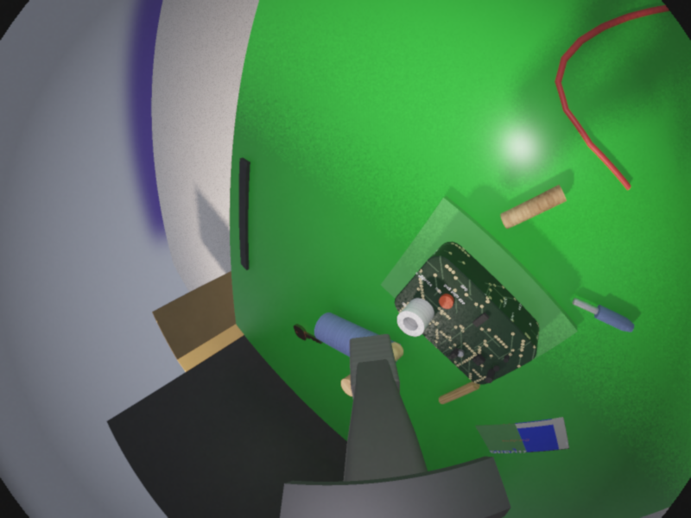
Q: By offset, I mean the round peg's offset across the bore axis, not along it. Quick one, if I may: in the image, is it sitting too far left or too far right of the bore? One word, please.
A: right

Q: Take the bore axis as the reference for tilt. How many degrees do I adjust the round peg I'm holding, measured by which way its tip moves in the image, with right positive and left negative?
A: -7°

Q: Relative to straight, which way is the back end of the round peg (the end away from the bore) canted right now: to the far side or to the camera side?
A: Camera side

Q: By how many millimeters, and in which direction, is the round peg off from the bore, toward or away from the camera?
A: 1.2 mm away from the camera

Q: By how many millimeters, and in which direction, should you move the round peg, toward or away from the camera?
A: 1.2 mm toward the camera
